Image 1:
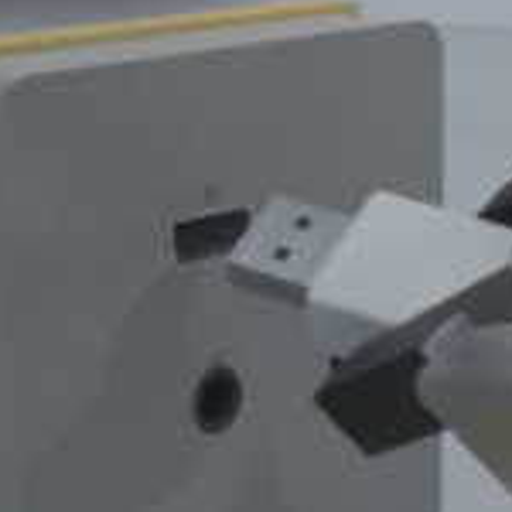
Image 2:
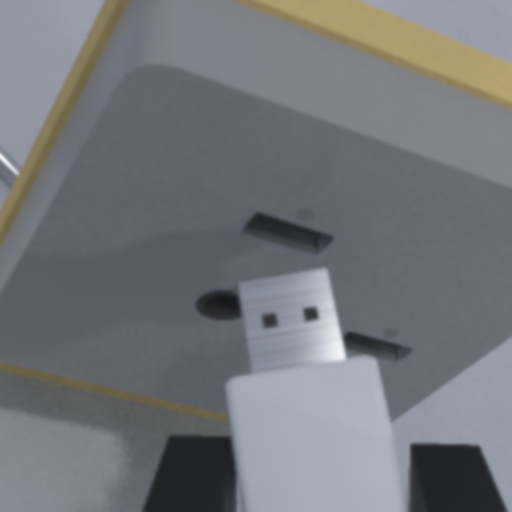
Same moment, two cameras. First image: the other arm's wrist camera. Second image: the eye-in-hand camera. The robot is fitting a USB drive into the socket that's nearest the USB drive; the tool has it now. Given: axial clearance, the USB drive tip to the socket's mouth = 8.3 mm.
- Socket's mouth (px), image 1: (212, 236)
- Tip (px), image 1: (250, 238)
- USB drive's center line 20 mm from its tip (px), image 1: (406, 287)
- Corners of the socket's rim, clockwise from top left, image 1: (173, 223), (248, 206), (249, 248), (175, 266)
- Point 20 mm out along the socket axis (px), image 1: (337, 259)
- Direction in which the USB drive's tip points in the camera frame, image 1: [-0.87, -0.30, 0.40]
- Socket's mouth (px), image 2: (288, 234)
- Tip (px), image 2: (282, 277)
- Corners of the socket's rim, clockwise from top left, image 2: (256, 211), (336, 236), (317, 255), (239, 231)
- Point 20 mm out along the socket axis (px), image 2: (293, 368)
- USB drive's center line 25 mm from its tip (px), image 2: (319, 486)
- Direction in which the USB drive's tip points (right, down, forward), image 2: [-0.15, -0.86, 0.48]
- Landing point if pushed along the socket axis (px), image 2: (280, 226)
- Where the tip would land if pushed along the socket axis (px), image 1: (201, 229)

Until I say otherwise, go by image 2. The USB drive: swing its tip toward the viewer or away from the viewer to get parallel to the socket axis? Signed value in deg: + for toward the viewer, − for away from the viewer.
-19

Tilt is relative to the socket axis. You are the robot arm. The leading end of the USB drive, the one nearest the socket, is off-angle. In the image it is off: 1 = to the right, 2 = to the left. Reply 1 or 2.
2

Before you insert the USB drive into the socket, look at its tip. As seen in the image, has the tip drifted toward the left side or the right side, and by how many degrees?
The left side, 8 degrees

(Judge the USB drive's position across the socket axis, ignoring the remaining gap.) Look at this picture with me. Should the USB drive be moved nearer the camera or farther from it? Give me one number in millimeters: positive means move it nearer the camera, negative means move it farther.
-2 mm

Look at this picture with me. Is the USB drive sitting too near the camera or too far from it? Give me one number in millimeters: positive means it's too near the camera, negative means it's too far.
+2 mm

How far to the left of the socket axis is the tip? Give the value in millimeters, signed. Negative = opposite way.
1

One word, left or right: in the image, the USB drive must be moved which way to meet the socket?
right

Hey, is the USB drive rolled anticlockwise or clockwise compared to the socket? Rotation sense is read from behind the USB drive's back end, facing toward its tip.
Anticlockwise

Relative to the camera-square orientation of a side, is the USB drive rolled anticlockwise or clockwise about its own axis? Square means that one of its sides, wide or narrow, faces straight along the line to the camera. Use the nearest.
Clockwise

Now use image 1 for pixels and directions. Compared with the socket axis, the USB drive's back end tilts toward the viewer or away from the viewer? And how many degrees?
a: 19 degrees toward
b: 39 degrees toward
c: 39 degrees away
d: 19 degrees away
d

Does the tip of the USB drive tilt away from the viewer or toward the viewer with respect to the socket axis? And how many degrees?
Toward, 19 degrees

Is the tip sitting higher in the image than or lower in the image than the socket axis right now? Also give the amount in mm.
Higher, 1 mm

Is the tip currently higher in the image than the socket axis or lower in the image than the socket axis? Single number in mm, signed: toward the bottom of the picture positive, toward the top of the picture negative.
-1
